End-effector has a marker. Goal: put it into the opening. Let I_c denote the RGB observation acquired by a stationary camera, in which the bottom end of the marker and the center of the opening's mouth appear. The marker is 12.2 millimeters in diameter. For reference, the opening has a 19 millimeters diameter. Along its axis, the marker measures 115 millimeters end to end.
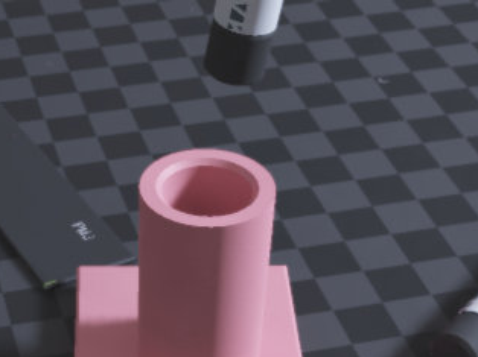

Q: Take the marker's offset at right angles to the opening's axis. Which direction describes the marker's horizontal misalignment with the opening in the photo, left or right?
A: Right
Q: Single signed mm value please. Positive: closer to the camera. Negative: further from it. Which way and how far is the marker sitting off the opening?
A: -7.1
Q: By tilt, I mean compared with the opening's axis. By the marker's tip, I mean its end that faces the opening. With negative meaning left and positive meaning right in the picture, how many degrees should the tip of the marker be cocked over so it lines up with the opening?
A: 8°
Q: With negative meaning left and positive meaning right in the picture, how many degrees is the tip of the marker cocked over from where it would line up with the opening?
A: -8°
